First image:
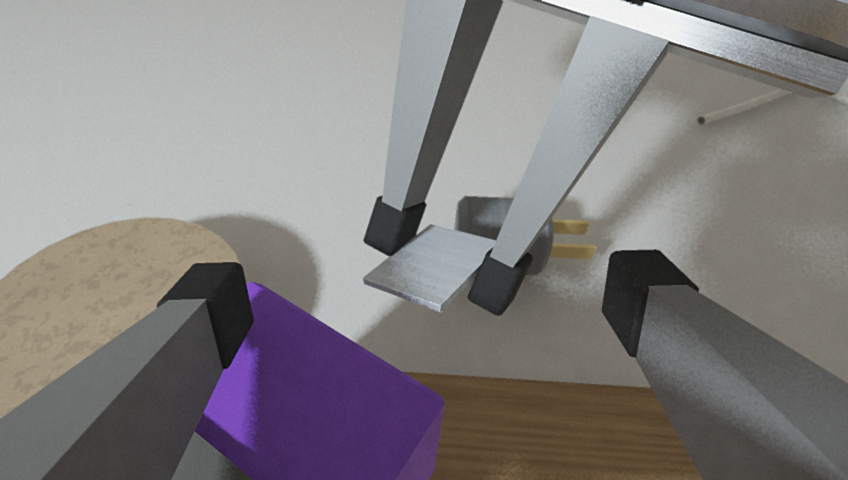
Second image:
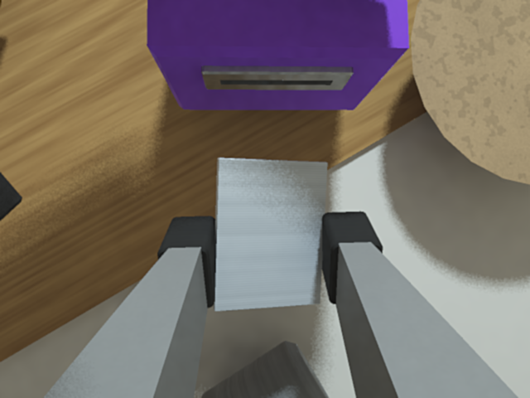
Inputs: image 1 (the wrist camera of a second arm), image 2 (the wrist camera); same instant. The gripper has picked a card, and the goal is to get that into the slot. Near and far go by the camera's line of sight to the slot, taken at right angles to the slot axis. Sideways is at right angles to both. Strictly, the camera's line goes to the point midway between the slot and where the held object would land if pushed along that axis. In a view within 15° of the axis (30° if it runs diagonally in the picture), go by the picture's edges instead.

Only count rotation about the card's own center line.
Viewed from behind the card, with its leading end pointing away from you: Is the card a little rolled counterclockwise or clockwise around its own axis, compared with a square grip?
Clockwise
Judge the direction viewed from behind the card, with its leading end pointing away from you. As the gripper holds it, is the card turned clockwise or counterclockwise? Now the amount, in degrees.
Clockwise, 17 degrees
